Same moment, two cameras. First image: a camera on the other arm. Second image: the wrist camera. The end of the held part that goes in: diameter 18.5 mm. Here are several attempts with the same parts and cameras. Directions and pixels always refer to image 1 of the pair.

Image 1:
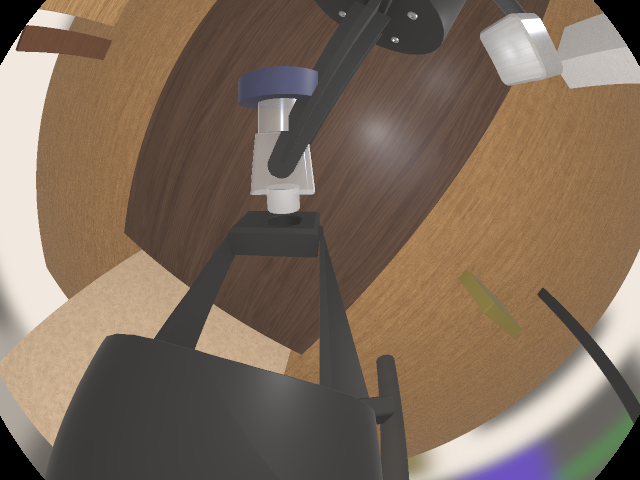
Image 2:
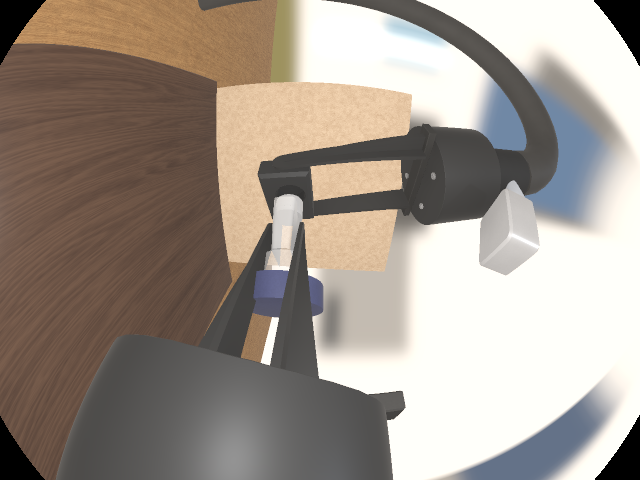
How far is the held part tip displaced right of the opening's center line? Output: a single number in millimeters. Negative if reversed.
0.0
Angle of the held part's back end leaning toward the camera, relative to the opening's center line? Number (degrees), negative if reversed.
0
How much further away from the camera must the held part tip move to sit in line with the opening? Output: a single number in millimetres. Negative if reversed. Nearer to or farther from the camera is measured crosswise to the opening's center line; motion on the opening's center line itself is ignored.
0.0
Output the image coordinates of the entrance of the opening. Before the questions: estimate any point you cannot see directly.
(284, 220)
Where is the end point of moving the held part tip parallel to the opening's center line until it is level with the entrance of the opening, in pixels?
(284, 220)
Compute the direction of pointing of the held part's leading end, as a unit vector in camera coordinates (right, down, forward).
[-0.01, 0.91, 0.42]

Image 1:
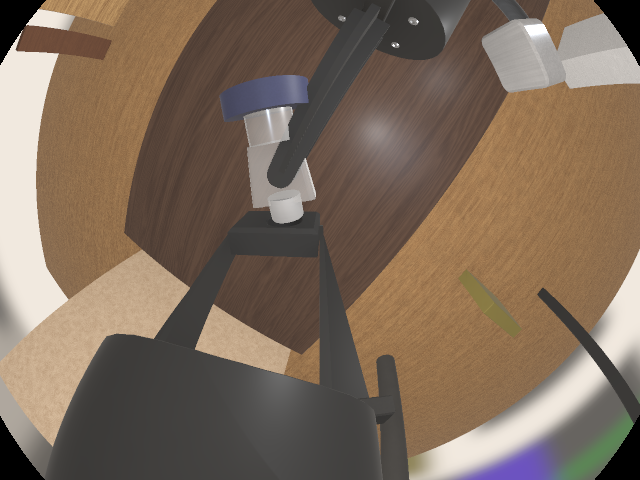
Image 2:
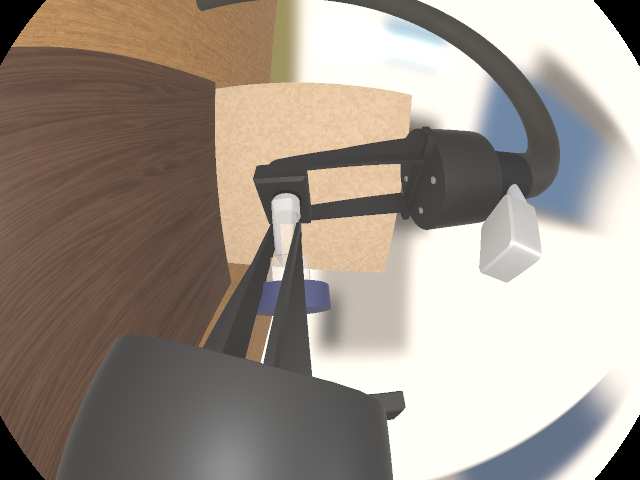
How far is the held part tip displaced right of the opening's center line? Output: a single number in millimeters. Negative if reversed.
2.3
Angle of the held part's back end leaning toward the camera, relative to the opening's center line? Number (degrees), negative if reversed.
4
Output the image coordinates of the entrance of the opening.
(284, 220)
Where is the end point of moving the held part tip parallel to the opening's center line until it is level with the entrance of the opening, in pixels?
(288, 220)
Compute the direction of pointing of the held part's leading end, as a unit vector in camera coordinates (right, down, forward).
[0.14, 0.86, 0.49]

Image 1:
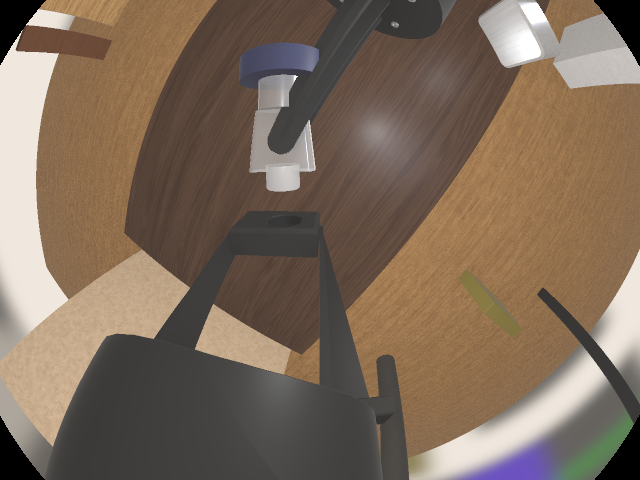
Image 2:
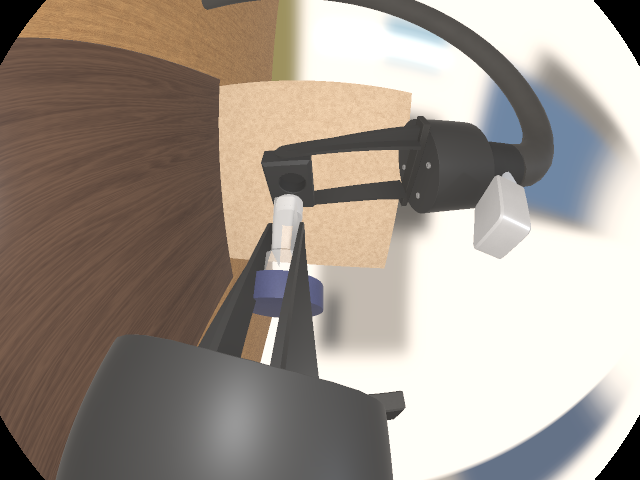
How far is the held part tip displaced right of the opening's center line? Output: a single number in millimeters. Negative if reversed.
0.2
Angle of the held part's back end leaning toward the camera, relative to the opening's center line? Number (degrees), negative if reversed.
0
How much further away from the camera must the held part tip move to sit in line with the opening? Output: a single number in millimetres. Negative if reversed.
0.0
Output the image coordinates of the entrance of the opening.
(284, 220)
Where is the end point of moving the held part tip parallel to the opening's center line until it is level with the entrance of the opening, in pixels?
(284, 220)
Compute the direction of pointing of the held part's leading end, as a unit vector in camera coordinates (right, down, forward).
[-0.01, 0.91, 0.42]

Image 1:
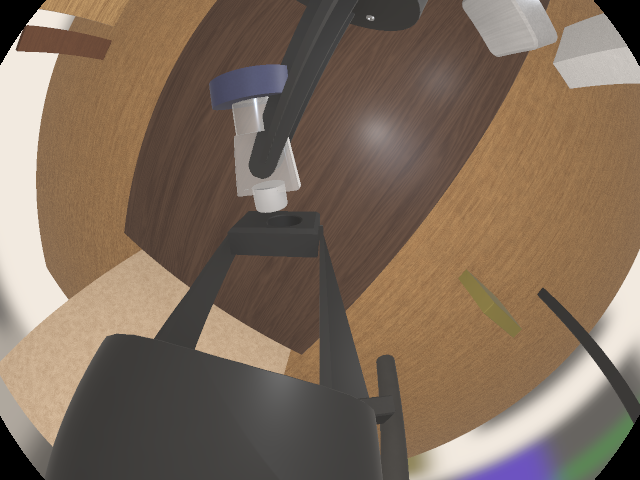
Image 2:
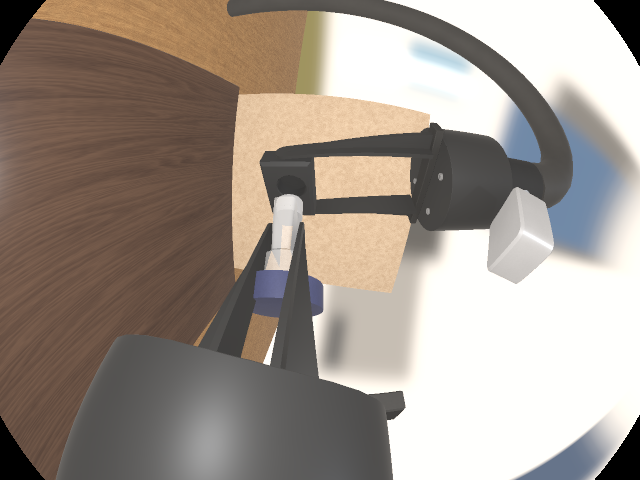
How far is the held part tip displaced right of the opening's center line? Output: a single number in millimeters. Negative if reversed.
-6.6
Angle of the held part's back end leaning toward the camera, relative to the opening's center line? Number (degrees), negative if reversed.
5
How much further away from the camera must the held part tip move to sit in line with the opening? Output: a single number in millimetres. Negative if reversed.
-1.8
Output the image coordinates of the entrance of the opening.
(284, 220)
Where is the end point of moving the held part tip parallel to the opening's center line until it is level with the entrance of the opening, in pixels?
(272, 219)
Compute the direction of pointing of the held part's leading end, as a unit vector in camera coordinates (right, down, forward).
[0.09, 0.86, 0.50]

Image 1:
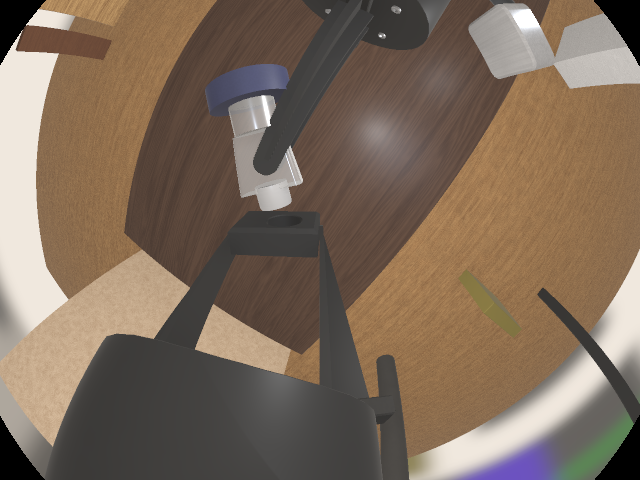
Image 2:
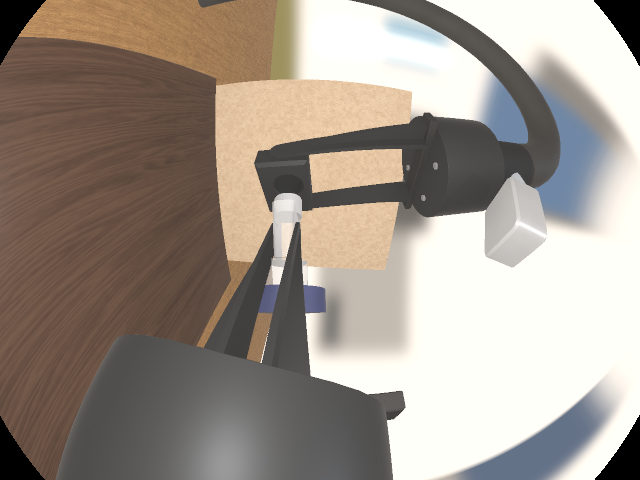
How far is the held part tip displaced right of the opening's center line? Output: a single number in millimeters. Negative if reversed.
-4.1
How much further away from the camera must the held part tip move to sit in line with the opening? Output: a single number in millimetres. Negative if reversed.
-0.9
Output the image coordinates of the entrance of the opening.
(284, 220)
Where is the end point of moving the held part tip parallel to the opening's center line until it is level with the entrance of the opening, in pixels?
(277, 220)
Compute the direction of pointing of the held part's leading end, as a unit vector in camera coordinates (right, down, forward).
[0.20, 0.88, 0.42]
